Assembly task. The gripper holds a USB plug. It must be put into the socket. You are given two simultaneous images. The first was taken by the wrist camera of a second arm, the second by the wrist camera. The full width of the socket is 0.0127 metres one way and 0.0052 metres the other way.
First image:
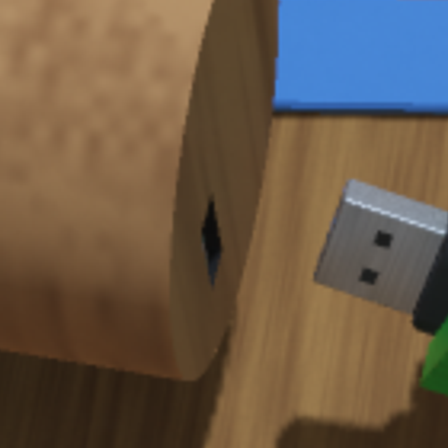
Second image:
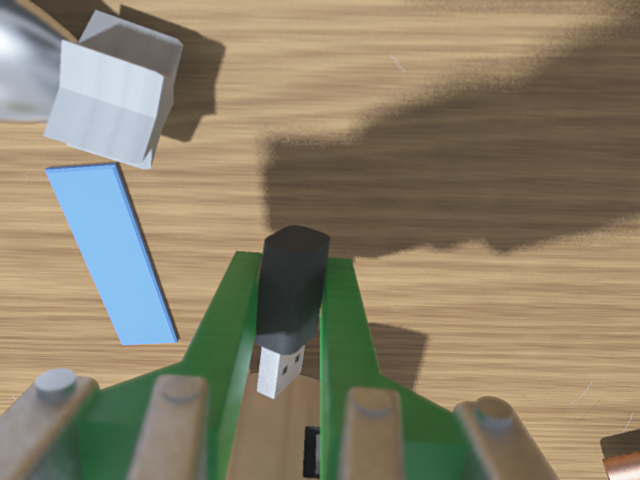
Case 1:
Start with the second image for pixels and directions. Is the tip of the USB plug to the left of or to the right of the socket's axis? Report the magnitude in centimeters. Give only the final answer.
left, 0.9 cm
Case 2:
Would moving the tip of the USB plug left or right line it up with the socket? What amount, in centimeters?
right, 0.9 cm
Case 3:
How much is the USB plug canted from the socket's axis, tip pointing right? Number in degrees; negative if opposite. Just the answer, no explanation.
-3
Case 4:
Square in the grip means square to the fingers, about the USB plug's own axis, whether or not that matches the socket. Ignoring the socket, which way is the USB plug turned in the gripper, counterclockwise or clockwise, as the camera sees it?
It's turned clockwise in the gripper.
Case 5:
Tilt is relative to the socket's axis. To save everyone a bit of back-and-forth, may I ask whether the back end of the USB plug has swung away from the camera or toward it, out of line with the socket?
Away
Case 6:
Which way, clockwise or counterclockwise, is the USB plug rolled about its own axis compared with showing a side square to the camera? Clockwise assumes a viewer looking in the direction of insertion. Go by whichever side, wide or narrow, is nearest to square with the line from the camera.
clockwise
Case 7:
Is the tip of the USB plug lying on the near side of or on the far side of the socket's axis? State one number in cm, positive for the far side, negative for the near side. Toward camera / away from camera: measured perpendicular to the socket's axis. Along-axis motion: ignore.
1.0
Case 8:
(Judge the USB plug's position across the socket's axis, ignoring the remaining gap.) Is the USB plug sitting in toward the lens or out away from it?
out
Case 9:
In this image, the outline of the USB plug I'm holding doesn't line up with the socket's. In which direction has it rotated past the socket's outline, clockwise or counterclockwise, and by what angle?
Clockwise, 28°.
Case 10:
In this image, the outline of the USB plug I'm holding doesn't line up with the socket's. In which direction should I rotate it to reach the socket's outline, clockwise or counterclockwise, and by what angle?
Counterclockwise, 28°.
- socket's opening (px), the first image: x=211, y=242
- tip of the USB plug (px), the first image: x=329, y=230
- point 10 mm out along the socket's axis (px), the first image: x=304, y=257
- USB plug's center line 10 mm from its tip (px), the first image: x=415, y=259
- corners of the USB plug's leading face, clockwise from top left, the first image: x=348, y=176, x=343, y=198, x=311, y=283, x=317, y=260
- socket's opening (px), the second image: x=315, y=451
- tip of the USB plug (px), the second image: x=279, y=381
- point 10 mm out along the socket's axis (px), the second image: x=318, y=424
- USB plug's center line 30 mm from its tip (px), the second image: x=295, y=260
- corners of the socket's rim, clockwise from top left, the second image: x=304, y=425, x=327, y=427, x=326, y=479, x=302, y=477
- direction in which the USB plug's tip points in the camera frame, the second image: [-0.13, 0.91, 0.39]
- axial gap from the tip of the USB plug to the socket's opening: 1.0 cm
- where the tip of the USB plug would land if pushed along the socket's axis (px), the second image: x=278, y=410
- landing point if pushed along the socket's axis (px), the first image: x=238, y=215
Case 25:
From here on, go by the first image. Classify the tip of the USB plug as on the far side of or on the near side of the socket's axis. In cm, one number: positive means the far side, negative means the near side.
1.3
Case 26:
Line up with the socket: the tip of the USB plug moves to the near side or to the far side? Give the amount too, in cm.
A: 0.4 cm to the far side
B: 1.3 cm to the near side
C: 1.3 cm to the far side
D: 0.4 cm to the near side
B
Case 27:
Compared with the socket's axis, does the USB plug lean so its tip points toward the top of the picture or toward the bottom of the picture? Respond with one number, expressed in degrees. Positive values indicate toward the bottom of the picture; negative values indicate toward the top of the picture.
-9
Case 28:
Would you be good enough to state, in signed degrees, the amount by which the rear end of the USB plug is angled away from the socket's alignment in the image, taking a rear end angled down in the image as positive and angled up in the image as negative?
+9°
